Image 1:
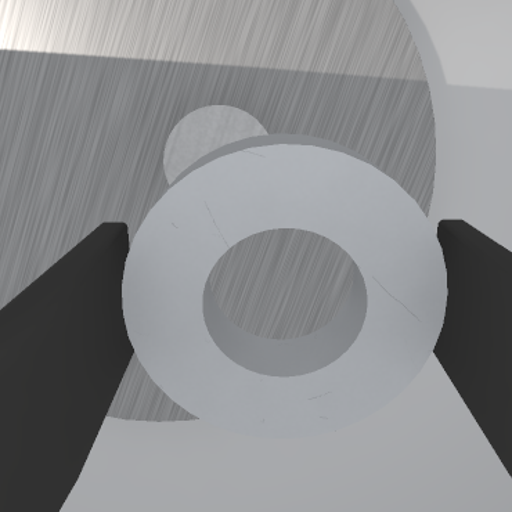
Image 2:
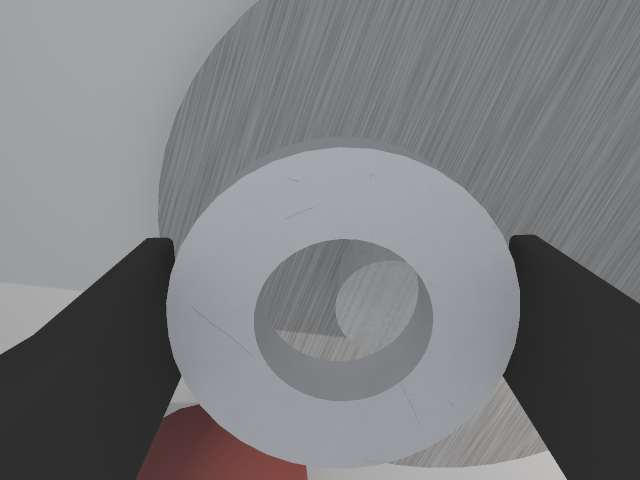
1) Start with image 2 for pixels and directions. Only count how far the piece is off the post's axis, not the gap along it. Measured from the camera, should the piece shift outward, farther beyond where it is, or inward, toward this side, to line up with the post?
Outward
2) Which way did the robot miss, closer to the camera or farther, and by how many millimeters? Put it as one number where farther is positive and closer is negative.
-18.2 mm
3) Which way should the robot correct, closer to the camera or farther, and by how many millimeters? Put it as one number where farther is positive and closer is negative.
+18.2 mm
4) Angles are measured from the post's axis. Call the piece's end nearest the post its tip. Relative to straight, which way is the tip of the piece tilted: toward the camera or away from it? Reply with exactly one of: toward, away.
away
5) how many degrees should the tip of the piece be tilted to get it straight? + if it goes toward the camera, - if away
+5°
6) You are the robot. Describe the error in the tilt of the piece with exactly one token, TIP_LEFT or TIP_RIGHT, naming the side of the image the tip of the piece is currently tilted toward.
TIP_LEFT
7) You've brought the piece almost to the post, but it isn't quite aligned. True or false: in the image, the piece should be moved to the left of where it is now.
False
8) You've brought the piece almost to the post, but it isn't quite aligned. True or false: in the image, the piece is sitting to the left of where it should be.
True
